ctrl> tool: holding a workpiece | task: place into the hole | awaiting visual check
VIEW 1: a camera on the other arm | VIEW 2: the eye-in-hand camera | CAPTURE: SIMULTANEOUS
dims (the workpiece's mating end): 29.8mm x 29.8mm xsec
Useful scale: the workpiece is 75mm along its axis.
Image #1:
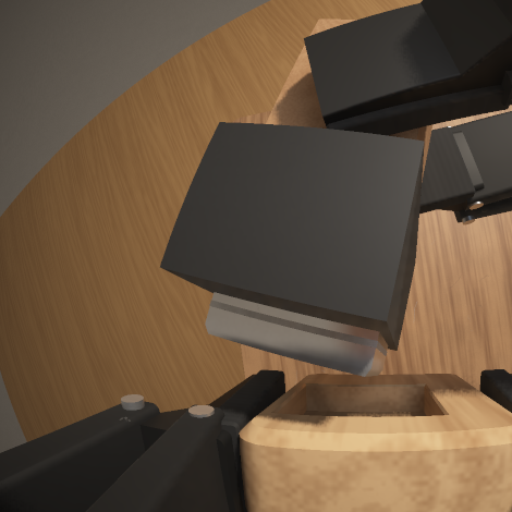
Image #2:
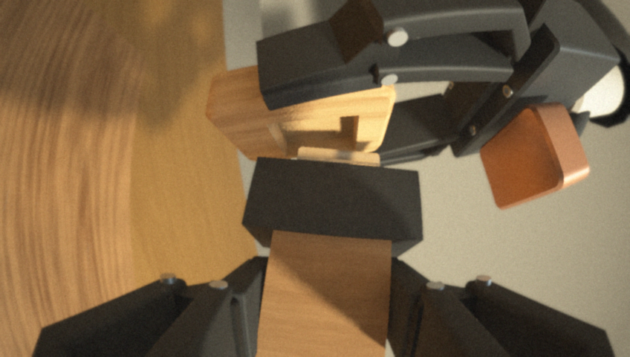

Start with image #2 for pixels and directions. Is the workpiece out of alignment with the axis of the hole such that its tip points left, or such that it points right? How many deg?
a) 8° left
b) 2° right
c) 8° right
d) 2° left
c

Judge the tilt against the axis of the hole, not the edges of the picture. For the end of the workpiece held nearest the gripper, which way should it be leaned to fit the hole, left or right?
right

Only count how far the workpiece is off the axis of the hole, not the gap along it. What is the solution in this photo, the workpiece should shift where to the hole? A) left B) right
A

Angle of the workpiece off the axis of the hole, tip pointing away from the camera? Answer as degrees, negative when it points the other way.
12

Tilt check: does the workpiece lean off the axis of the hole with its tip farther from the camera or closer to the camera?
Farther

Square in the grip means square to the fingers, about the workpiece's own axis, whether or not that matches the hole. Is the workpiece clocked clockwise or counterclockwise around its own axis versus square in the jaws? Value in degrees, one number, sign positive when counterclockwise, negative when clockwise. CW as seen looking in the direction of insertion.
0

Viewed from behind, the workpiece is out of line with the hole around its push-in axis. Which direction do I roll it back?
Counterclockwise

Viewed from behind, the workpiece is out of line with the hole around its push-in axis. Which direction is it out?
Clockwise

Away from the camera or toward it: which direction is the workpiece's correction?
Toward the camera.

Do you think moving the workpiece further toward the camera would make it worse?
No
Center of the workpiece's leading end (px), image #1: (303, 359)
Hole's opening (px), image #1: (362, 397)
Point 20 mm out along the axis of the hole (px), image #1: (362, 306)
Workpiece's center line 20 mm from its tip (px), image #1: (327, 264)
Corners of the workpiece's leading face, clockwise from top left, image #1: (208, 333), (265, 347), (378, 375), (364, 376)
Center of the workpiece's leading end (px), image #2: (337, 169)
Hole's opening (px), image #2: (316, 139)
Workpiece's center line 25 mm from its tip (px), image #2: (332, 226)
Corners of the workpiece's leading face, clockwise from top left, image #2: (301, 146), (376, 153), (365, 187), (305, 182)
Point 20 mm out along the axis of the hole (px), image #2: (319, 189)
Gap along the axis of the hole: 9 mm
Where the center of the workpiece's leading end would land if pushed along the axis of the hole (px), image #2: (335, 149)
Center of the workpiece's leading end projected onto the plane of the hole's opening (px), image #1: (304, 403)
